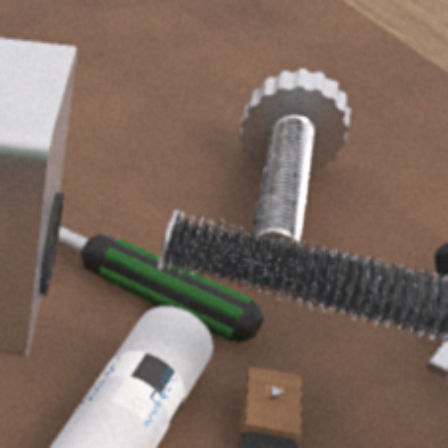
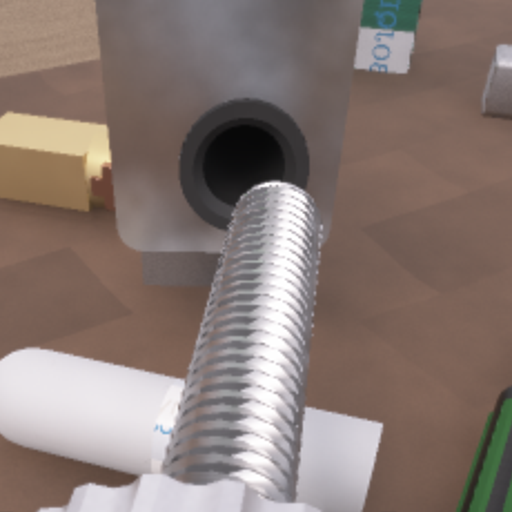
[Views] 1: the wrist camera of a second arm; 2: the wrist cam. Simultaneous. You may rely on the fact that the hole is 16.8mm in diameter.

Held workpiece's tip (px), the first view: [166, 239]
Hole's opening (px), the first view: [54, 244]
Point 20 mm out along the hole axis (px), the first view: [132, 255]
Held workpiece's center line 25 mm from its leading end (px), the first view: [265, 264]
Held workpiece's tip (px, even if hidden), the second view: [276, 224]
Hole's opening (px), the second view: [244, 172]
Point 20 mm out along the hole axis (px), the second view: [247, 220]
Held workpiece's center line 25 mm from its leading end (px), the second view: [260, 309]
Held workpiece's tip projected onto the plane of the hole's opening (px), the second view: [267, 156]
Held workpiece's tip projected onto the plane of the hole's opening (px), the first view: [58, 224]
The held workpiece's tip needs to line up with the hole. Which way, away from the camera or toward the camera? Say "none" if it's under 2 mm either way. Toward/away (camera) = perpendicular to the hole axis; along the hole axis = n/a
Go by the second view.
Away
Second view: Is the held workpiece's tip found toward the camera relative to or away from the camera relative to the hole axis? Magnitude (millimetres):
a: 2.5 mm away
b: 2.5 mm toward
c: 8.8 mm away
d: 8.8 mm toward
b
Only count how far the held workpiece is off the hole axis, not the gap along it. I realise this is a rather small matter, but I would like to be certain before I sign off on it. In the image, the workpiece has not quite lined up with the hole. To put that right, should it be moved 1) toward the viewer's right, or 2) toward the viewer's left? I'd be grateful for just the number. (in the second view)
2
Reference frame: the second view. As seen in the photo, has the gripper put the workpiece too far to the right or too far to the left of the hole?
It has put it too far to the right.
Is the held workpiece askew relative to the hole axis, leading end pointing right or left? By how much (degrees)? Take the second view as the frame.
9° right
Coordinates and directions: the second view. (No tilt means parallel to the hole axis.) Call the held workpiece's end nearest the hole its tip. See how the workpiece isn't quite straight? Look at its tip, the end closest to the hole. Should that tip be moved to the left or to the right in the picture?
Left
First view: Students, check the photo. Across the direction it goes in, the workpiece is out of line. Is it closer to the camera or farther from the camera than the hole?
Farther
